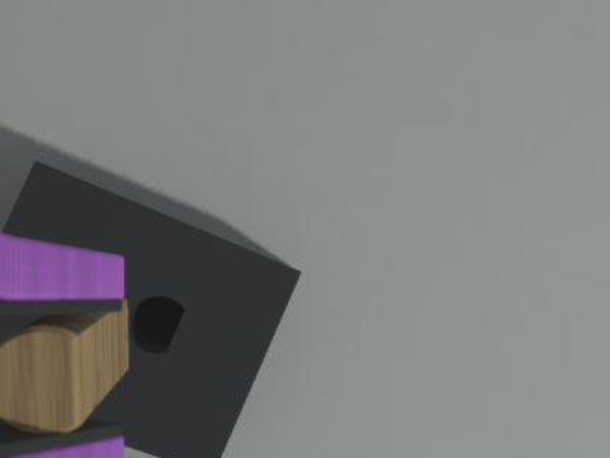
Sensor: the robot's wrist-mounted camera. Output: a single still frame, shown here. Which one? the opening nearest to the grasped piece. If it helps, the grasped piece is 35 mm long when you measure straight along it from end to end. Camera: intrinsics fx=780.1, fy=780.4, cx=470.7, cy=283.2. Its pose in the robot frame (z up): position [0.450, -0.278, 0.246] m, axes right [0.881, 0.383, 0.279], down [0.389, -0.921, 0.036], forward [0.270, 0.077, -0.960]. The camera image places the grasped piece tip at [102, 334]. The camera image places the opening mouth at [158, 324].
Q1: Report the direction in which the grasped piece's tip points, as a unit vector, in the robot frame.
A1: [0.01, 0.09, -1.00]
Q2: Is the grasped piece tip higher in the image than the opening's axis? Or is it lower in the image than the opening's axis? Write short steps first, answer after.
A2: Tip at [102, 334], opening at [158, 324]
Gap along the axis ≈ 78.4 mm
Pushed straight in, it lands at [153, 305]
Its miss has a component of 19.7 px toward the top of the picture
Scale that way ≈ 3.74 px/mm
Offset = 19.7 / 3.74 = 5.3 mm
Final answer: higher
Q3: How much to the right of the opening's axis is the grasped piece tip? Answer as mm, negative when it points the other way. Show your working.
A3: Tip at [102, 334], opening at [158, 324]
Gap along the axis ≈ 78.4 mm
Pushed straight in, it lands at [153, 305]
Its miss has a component of 4.5 px left
Scale that way ≈ 4.02 px/mm
Offset = 4.5 / 4.02 = 1.1 mm
Final answer: -1.1
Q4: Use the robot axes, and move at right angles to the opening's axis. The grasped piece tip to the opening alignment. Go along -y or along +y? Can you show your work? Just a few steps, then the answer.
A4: Move right ≈ 1.1 mm, along [0.92, 0.40, 0.00]
Move toward the bottom of the picture ≈ 5.3 mm, along [0.40, -0.92, 0.00]
y: 1.1 × 0.4 + 5.3 × -0.92 = -4.4 mm
Final answer: -y
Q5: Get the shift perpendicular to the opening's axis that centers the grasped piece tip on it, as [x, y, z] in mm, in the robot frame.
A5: [3.1, -4.4, 0.0]
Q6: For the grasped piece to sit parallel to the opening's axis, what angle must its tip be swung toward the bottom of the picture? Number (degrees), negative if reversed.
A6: 5
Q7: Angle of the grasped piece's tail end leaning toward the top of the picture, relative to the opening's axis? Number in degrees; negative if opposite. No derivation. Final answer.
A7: -5
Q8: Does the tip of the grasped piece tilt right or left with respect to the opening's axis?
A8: right
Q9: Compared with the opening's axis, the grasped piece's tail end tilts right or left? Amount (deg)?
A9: left, 2 degrees
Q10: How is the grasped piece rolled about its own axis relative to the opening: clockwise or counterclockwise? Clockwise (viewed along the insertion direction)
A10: counterclockwise
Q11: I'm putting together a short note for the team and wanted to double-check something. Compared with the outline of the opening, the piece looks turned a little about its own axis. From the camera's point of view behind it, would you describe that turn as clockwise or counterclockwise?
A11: Counterclockwise
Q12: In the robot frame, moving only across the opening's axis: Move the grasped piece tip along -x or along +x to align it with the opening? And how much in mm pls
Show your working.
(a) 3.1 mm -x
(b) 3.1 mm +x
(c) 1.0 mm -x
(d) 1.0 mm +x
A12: Move right ≈ 1.1 mm, along [0.92, 0.40, 0.00]
Move toward the bottom of the picture ≈ 5.3 mm, along [0.40, -0.92, 0.00]
x: 1.1 × 0.92 + 5.3 × 0.4 = 3.1 mm
Final answer: b
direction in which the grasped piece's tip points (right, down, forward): [-0.24, -0.11, 0.96]
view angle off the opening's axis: 7 degrees
